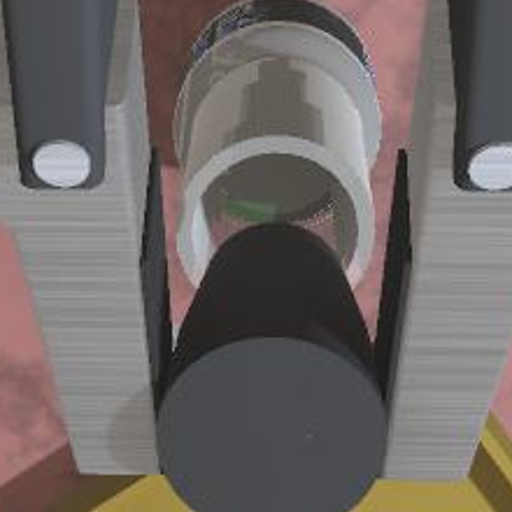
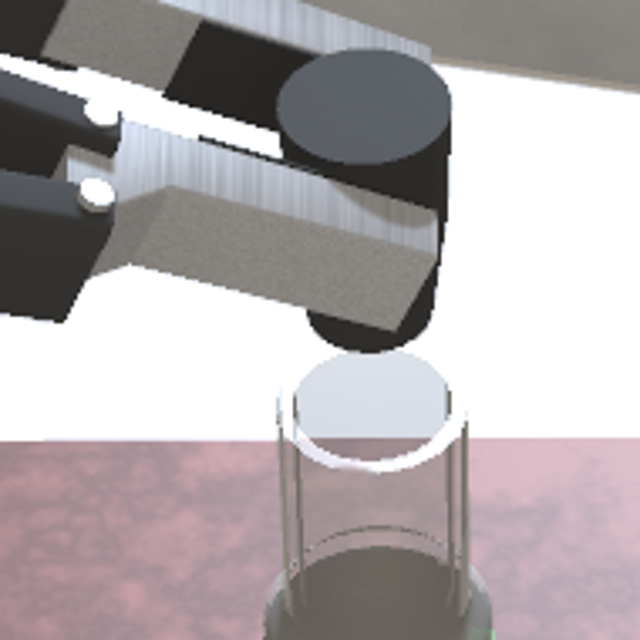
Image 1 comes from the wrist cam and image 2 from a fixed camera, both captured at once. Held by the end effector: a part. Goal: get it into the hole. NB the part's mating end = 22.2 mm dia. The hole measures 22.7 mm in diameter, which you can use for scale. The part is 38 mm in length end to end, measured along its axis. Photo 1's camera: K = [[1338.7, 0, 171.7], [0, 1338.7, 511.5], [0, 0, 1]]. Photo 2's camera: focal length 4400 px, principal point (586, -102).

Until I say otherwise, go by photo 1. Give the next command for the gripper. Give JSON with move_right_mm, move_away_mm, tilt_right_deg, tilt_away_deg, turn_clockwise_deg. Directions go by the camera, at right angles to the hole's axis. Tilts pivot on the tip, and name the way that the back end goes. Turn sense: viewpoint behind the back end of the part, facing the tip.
{"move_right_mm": -0.1, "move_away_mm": 0.0, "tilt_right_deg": 0, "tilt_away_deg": 0, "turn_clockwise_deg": 0}

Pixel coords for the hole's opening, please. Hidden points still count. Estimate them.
(274, 234)

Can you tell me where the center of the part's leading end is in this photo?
(274, 289)

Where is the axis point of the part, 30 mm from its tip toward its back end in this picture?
(271, 405)

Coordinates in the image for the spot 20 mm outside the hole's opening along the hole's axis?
(273, 294)

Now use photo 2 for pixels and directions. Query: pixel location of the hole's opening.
(372, 403)

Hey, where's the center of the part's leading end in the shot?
(369, 308)

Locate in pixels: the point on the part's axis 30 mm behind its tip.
(365, 148)

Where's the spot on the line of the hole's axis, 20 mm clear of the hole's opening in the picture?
(369, 301)

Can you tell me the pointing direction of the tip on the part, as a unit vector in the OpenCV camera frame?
[-0.01, 0.78, 0.62]

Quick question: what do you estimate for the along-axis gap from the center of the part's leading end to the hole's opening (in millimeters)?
18.5 mm

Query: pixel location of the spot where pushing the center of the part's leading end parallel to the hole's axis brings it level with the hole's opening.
(372, 403)

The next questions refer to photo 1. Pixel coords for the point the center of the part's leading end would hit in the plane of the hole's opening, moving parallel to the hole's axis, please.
(275, 234)

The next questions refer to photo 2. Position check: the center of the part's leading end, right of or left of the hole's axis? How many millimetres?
0.0 mm
